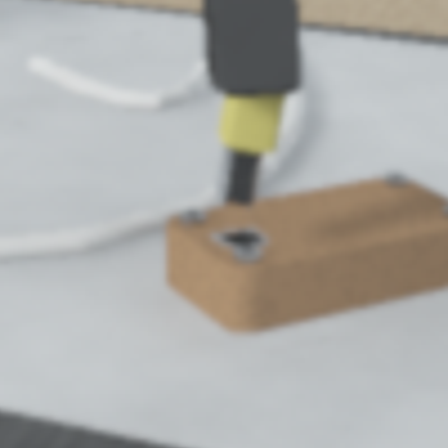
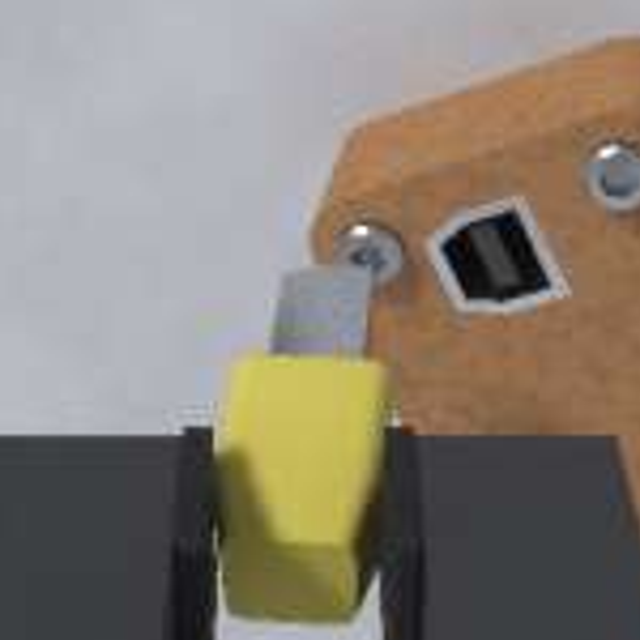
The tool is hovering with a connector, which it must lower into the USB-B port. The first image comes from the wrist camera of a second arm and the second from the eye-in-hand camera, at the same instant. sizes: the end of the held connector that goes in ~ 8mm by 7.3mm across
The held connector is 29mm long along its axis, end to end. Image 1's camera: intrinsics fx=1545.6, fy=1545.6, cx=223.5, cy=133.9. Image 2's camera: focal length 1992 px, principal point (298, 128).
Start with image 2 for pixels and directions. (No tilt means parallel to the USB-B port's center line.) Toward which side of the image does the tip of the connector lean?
Left
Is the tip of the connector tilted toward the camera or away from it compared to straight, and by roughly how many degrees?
Toward the camera, 8°
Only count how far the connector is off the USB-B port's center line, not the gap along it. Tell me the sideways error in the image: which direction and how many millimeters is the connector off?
Left, 12.4 mm
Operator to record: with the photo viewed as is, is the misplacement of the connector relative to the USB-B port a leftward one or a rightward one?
Leftward
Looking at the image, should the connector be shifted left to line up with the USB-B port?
No
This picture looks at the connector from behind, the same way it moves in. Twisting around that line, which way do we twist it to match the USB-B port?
Counterclockwise.
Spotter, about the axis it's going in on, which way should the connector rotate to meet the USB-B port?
Counterclockwise
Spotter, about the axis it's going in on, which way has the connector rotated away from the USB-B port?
Clockwise
